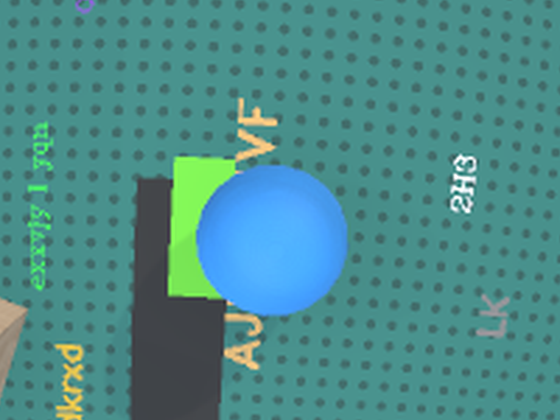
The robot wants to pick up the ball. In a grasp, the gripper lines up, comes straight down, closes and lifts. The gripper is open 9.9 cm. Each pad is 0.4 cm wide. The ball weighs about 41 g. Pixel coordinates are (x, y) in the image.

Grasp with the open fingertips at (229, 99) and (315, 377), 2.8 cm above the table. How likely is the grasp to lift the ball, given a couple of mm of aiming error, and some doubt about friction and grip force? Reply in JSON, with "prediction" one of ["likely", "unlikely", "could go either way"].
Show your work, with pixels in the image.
Way in: clear.
The fingers overlap it by 2.2 cm from their tips.
Width at the pads: 4.9 cm
Once gripped, the pads press on it about 10° from head-on.
Weight: about 41 g
Center of mass: (272, 240), 0.1 cm horizontally from the middle of where it's gripped
The pads can hold that.
Answer: {"prediction": "likely"}
